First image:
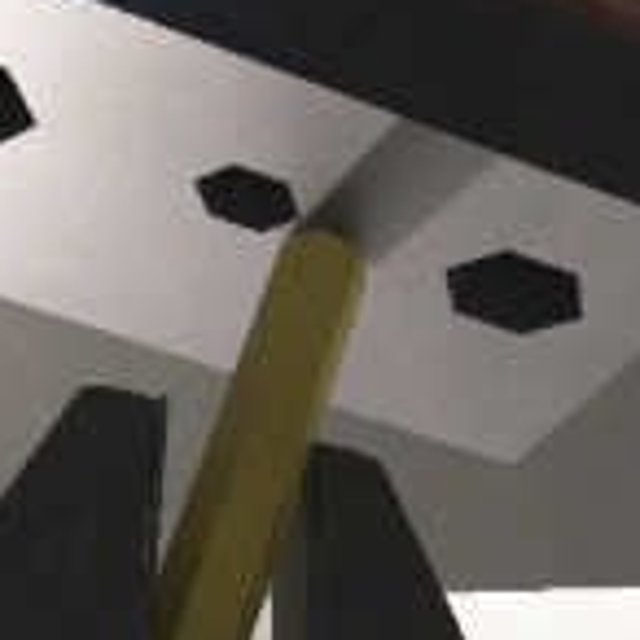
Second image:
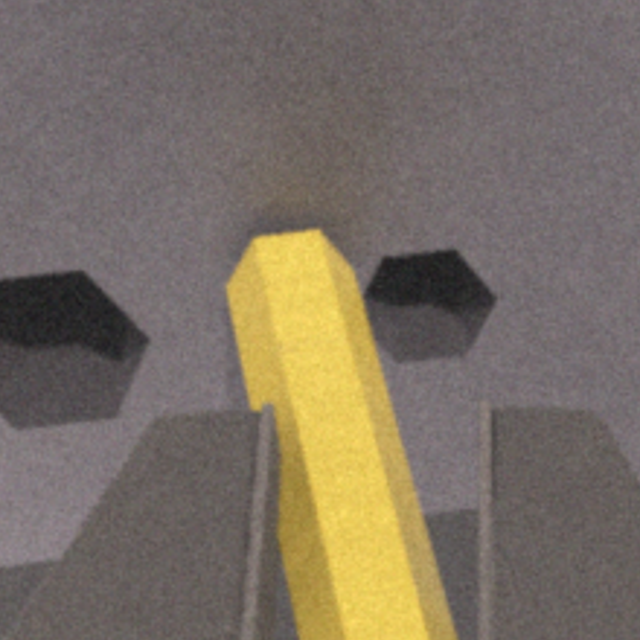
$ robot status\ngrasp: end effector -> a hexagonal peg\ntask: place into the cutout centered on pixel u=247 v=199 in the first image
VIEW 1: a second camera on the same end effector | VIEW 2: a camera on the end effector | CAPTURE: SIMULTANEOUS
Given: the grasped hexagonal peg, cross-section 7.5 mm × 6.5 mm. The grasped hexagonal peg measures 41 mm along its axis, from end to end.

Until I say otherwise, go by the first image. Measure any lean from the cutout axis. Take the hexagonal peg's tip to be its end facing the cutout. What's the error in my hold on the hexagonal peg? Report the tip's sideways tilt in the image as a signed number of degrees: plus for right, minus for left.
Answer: 5°
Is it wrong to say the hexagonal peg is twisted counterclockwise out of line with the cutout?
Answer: Yes
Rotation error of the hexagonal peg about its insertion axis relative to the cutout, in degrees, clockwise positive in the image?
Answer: +4
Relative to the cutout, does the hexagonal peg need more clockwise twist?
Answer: No.
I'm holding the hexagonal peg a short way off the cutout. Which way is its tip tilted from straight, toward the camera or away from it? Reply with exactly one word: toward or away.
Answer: away
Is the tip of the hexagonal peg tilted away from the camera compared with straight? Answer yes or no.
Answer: yes
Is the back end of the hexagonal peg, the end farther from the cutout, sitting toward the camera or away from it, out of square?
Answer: Toward the camera
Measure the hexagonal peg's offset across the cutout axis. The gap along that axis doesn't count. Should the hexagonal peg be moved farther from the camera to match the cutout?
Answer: No
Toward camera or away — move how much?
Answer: 4.8 mm toward the camera.
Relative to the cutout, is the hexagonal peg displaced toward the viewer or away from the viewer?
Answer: Away from the viewer
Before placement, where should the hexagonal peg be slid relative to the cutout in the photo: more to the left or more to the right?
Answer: It should be slid more to the left.
